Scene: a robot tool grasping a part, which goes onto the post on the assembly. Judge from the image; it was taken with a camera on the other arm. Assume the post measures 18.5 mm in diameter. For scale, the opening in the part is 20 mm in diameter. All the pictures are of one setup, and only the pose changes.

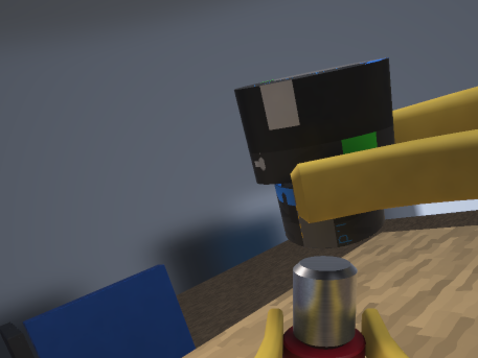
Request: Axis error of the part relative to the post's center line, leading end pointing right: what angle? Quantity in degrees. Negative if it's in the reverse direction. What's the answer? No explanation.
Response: +9

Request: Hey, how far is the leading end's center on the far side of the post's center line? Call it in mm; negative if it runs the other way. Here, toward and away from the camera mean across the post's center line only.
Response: -1.2

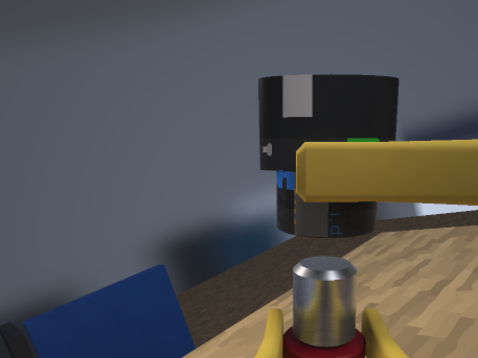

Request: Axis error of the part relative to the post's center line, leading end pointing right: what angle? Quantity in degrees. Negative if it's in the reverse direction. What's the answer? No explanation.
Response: 0

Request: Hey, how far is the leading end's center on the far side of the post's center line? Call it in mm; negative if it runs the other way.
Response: 0.0

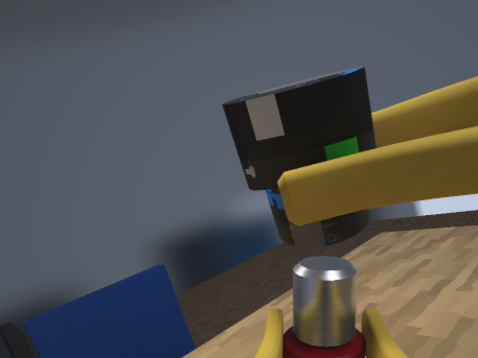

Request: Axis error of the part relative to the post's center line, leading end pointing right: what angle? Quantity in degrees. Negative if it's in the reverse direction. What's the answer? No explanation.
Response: +12

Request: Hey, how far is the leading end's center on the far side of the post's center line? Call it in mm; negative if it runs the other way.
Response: +5.3

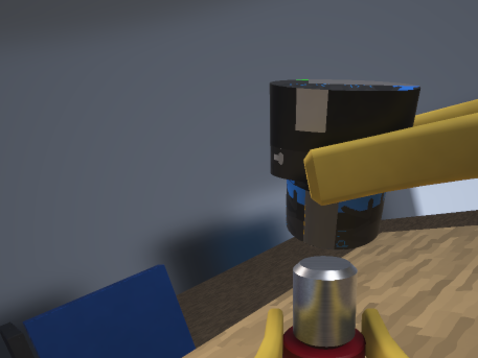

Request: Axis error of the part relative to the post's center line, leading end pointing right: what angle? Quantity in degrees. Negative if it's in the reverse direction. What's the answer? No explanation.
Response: -3

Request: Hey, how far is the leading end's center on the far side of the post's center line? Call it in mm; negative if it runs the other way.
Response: +6.0
